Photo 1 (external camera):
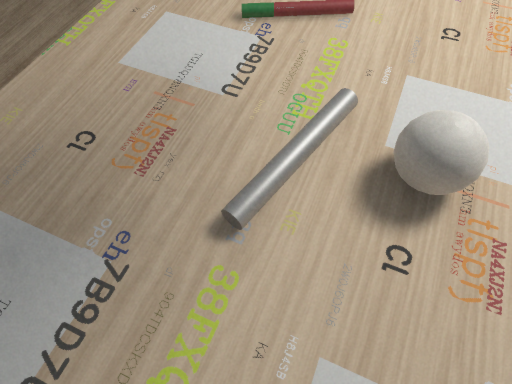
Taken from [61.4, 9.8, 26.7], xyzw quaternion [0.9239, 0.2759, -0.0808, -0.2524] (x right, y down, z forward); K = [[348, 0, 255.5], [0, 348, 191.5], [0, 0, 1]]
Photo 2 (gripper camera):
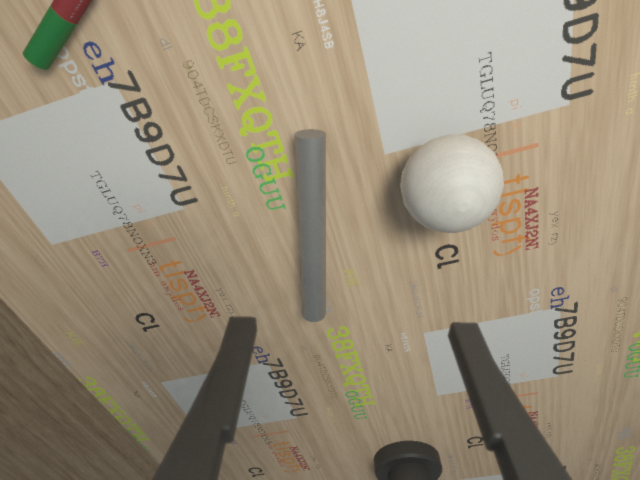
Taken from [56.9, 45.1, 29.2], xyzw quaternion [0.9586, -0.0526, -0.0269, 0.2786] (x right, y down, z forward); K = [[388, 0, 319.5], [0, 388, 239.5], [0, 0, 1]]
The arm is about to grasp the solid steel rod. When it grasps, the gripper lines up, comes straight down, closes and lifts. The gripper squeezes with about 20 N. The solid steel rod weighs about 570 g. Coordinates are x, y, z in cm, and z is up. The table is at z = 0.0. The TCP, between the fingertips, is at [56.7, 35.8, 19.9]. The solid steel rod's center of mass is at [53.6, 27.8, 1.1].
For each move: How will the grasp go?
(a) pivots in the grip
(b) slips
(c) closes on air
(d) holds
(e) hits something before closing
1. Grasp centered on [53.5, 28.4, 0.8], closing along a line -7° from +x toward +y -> d
